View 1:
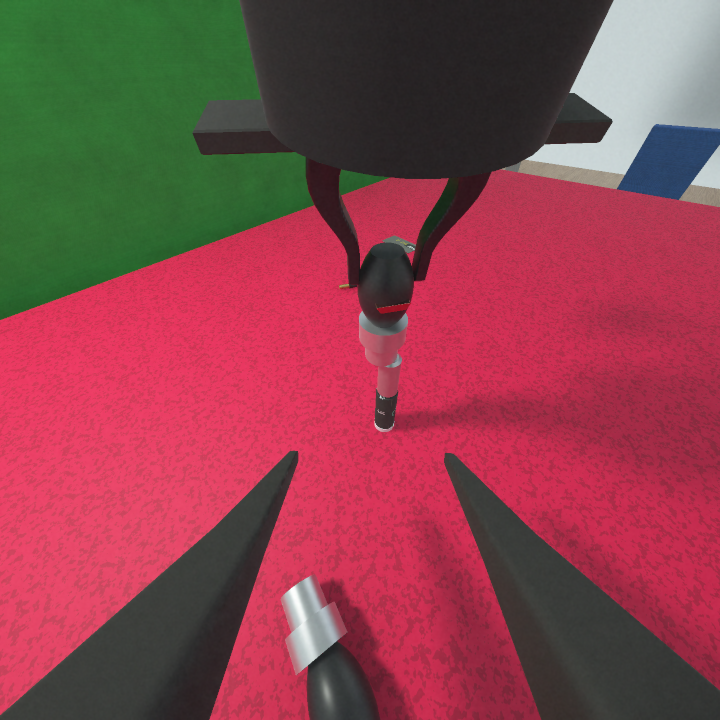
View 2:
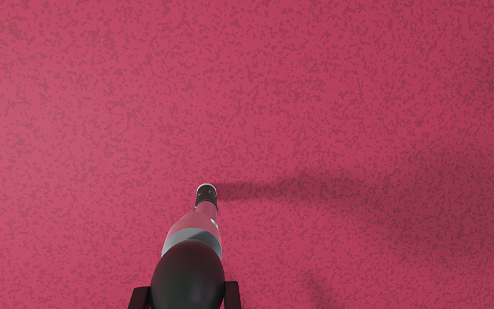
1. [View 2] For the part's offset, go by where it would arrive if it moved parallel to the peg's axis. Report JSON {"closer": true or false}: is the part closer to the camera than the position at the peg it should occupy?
{"closer": true}

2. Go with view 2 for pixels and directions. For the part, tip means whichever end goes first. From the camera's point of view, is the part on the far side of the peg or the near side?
The near side

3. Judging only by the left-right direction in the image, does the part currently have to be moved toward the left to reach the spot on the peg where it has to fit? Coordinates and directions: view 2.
No

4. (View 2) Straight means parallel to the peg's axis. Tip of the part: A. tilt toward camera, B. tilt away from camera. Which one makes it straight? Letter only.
B

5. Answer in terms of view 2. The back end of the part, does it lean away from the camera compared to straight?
Yes

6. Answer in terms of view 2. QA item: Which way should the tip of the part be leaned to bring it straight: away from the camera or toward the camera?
The tip should be leaned 2° away from the camera.
